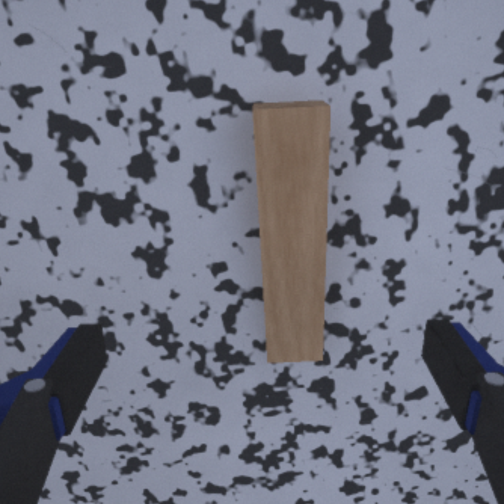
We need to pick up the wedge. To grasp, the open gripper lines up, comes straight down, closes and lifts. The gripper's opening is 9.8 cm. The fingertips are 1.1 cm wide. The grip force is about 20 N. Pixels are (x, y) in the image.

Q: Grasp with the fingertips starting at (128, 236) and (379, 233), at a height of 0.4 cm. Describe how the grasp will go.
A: It's held firmly, and lifts cleanly.
